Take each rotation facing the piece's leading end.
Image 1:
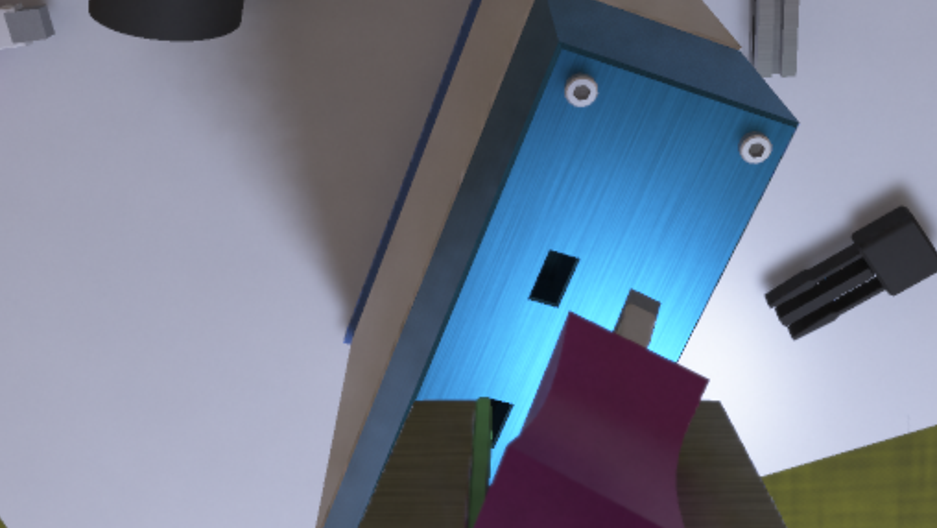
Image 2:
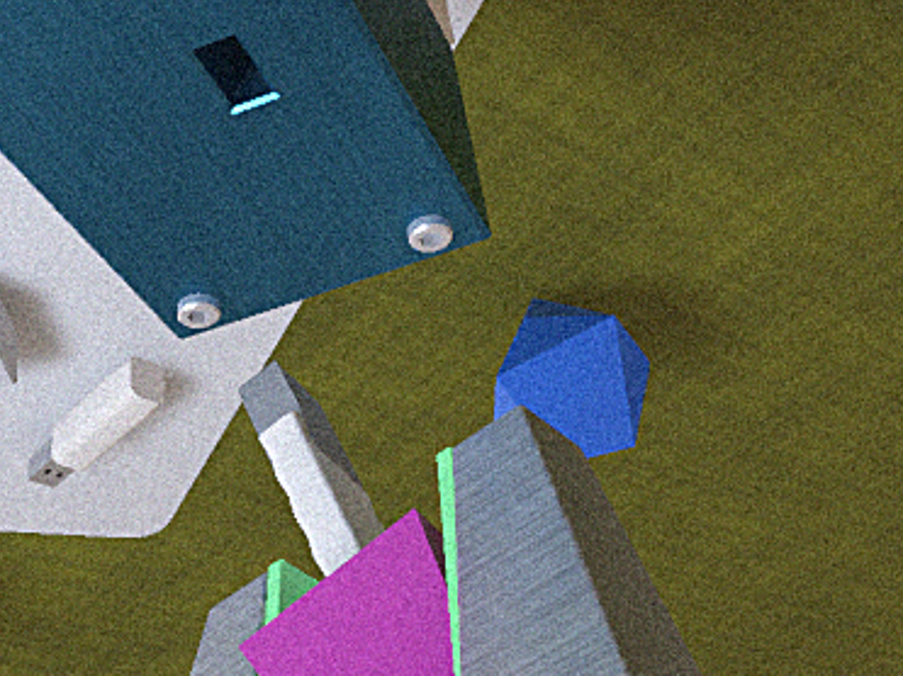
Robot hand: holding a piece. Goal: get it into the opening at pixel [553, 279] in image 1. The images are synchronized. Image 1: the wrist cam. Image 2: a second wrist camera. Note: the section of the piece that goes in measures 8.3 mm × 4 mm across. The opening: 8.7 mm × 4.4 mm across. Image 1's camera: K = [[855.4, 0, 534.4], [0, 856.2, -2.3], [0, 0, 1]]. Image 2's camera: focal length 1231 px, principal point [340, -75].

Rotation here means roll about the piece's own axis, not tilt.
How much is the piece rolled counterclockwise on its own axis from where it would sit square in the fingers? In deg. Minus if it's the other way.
19.8
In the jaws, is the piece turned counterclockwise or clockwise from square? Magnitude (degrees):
Counterclockwise, 19.8 degrees
